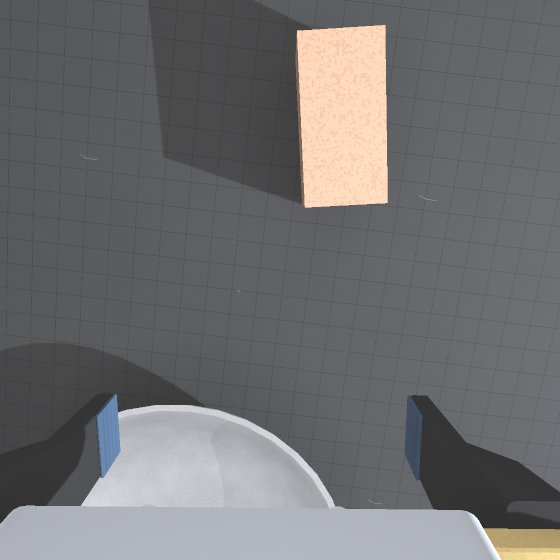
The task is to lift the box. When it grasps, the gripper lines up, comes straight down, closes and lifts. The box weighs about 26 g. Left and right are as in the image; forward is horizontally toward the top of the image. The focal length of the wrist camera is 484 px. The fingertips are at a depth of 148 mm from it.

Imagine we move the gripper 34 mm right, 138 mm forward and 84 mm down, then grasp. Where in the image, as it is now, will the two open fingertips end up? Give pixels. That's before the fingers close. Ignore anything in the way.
[246, 27] and [454, 25]

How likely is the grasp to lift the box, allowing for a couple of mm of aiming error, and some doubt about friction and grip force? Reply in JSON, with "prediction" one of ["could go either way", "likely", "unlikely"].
{"prediction": "likely"}

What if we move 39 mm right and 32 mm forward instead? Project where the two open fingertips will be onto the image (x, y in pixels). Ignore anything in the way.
[243, 323] and [545, 324]

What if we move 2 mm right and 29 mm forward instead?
[119, 330] and [417, 331]
